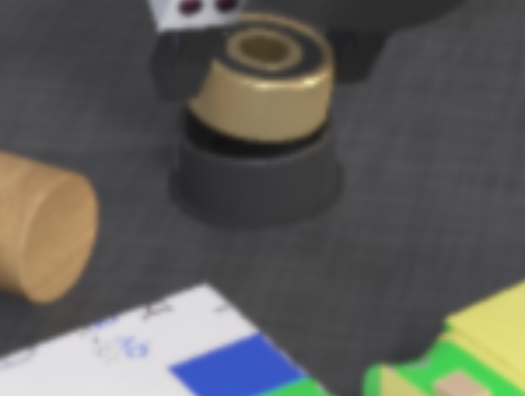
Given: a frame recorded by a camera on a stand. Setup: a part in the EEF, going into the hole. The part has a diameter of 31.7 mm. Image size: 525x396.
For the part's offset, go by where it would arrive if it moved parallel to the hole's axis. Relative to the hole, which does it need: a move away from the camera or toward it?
toward
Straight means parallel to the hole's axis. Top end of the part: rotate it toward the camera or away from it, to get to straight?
Away
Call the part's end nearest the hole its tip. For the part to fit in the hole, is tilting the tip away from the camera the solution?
No
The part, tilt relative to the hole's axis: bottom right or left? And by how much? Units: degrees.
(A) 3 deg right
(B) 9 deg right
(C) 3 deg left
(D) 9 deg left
D
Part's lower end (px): (256, 101)
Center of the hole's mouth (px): (254, 122)
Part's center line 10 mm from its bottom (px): (262, 63)
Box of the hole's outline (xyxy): [184, 88, 325, 157]
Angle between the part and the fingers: 22 deg
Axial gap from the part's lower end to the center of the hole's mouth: 3.9 mm
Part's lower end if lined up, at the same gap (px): (254, 106)
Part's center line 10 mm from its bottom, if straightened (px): (255, 61)
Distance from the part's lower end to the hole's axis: 2.5 mm
